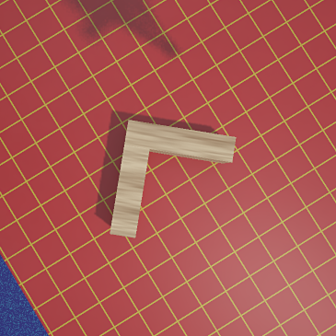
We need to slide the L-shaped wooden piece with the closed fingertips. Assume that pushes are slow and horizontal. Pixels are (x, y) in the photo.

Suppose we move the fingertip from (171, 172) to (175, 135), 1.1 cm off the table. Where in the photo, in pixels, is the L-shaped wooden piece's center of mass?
(156, 164)

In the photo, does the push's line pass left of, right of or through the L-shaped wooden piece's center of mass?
Right of it

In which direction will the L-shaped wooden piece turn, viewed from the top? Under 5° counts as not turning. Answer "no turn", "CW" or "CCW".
CCW
